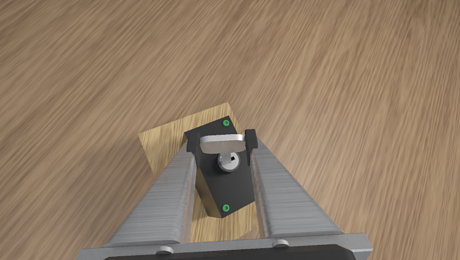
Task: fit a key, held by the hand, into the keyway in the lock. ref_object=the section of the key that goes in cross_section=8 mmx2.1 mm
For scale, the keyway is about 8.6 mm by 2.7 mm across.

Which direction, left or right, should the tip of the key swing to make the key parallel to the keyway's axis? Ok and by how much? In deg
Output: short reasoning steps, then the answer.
Tip at (225, 162)
50 mm back along its center line: (222, 142)
If it were straight, that would be at (246, 146)
The difference has a component of 23.4 px left
At about 1.82 px/mm, that's 23.4 / 1.82 = 12.9 mm
Its tail end leans asin(12.9 / 50) = 15° that way, so its tip points right
So: 15 degrees left

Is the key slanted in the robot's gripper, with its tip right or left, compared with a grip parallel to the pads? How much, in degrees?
0 degrees

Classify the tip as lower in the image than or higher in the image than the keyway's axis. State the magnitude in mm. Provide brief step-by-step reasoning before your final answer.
Tip at (225, 162), keyway at (229, 160)
Gap along the axis ≈ 0.5 mm
Pushed straight in, it lands at (225, 162)
Its miss has a component of 3.0 px down in the image
Scale that way ≈ 1.37 px/mm
Offset = 3.0 / 1.37 = 2.2 mm
So: 2.2 mm lower

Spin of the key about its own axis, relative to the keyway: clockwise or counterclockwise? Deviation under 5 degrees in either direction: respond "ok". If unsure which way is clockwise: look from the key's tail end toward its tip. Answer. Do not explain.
clockwise
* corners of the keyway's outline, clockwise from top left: (223, 160), (233, 156), (235, 159), (224, 164)
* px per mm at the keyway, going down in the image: 1.4
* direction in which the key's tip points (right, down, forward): [0.02, 0.34, 0.94]
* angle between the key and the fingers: 56 degrees
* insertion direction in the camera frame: [-0.24, 0.30, 0.92]
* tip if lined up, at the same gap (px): (229, 159)
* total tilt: 15 degrees
